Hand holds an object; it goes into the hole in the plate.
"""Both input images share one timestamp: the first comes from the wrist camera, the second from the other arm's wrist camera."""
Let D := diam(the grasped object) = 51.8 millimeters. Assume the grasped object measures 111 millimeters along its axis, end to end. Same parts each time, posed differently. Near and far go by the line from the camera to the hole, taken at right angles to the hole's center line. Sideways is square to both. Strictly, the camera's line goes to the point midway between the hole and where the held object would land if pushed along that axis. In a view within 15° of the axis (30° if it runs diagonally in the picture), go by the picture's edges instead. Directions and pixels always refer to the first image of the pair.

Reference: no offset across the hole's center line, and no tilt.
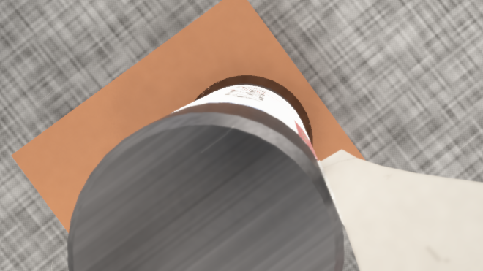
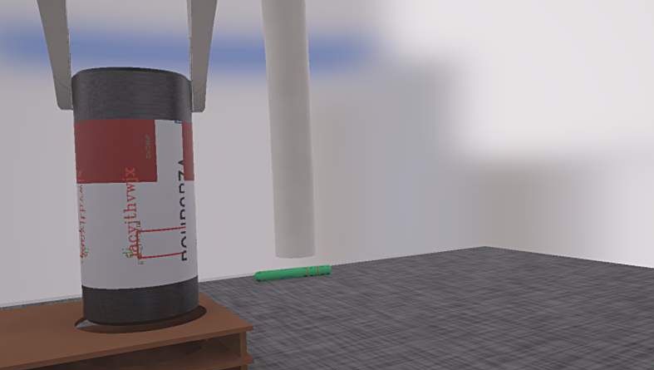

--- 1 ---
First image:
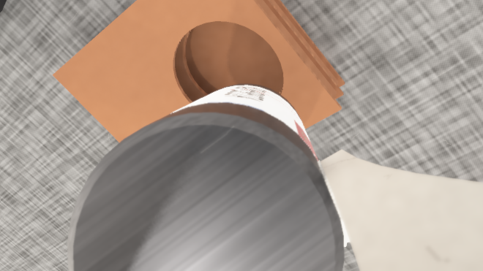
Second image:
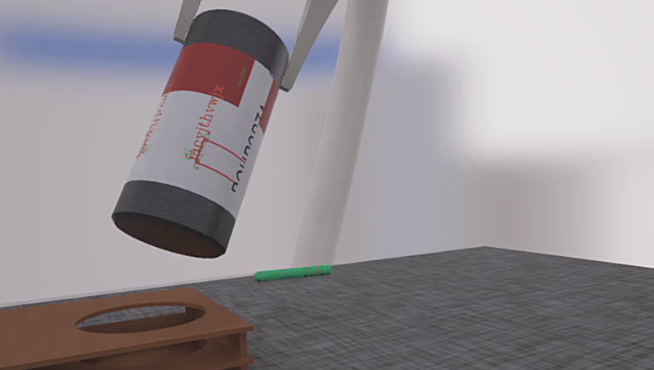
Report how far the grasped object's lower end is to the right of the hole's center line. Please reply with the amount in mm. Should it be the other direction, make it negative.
22.9

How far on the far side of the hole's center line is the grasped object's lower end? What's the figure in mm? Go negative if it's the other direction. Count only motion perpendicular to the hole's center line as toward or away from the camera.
1.4
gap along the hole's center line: 37.8 mm

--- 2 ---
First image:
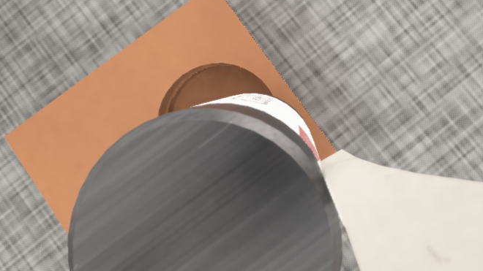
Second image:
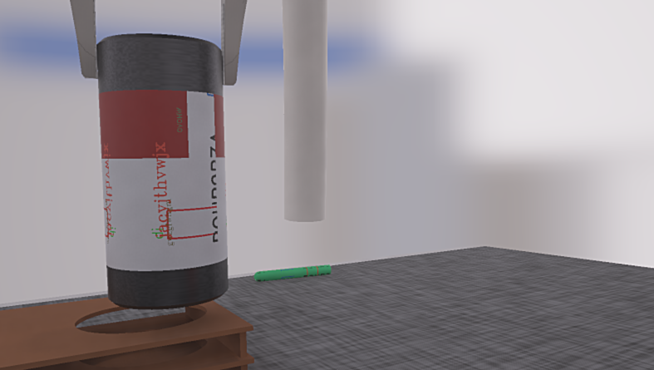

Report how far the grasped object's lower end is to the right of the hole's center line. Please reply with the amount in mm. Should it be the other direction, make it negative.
18.5

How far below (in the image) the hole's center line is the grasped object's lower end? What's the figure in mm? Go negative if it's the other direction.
10.7
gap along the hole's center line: 12.3 mm

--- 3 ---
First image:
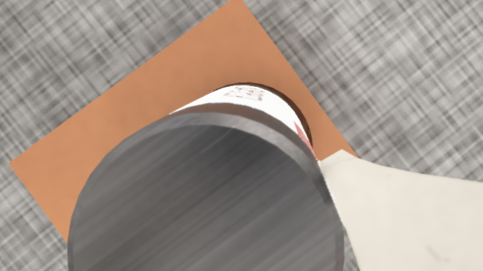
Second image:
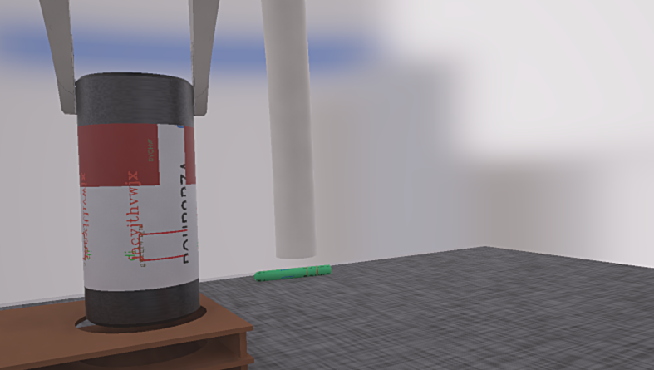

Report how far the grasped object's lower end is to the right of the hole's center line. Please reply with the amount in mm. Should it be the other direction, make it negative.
-0.7

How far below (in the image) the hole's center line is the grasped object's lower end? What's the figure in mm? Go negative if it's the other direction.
-2.9
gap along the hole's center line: 0.3 mm
